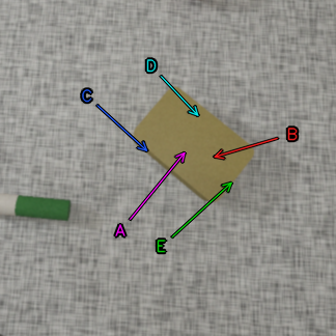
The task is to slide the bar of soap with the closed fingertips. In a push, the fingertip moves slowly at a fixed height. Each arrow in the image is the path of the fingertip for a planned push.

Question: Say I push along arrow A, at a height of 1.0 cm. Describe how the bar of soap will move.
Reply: It slides along with almost no turn.
